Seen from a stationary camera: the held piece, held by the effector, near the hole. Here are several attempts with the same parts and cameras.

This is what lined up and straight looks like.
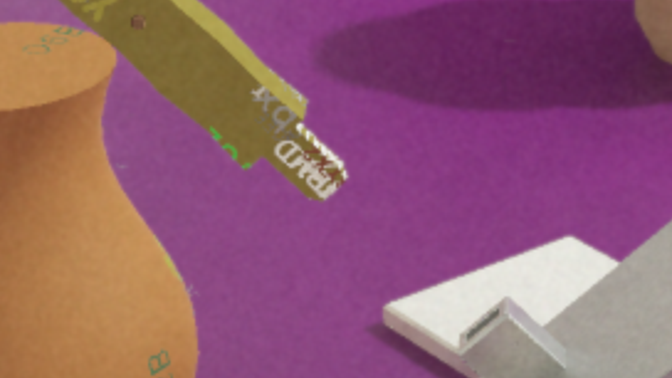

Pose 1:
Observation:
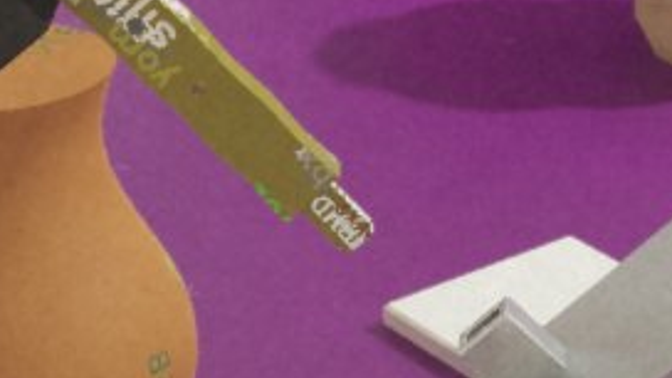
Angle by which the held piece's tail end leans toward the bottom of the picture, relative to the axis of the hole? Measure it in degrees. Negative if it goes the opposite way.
-2
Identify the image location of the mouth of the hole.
(481, 324)
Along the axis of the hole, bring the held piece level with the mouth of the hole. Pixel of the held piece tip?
(403, 278)
